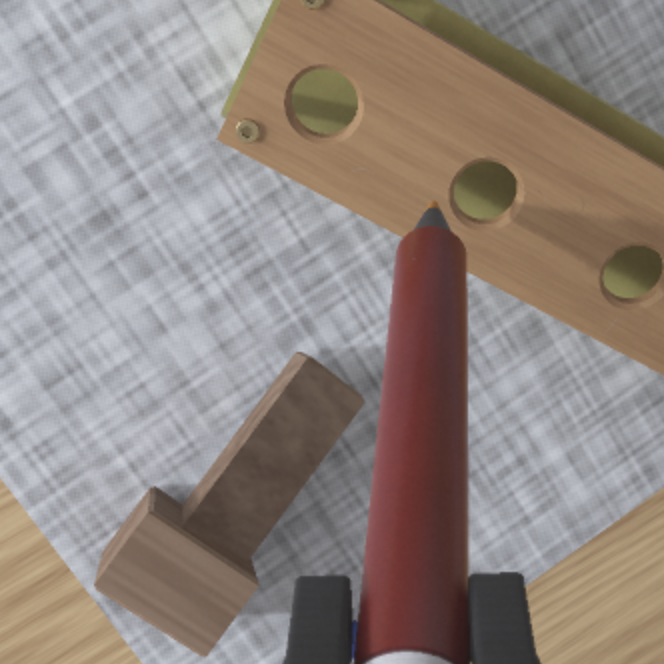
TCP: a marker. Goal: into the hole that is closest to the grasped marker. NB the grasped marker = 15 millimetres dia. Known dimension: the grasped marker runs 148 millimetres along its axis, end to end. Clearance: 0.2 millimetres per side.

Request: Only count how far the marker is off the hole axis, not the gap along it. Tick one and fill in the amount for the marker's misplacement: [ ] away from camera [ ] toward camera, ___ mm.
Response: Toward camera, 3.5 mm
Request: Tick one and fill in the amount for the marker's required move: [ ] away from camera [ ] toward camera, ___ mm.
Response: Away from camera, 3.5 mm
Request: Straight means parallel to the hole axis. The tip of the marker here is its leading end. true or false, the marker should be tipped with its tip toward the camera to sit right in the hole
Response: false
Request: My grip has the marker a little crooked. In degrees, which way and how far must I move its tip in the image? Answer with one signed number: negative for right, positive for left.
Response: 4°
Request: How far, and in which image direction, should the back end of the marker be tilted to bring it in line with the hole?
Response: 4° to the right
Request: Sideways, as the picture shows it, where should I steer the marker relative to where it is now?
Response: Further right
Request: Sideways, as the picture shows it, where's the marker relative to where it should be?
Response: Too far left
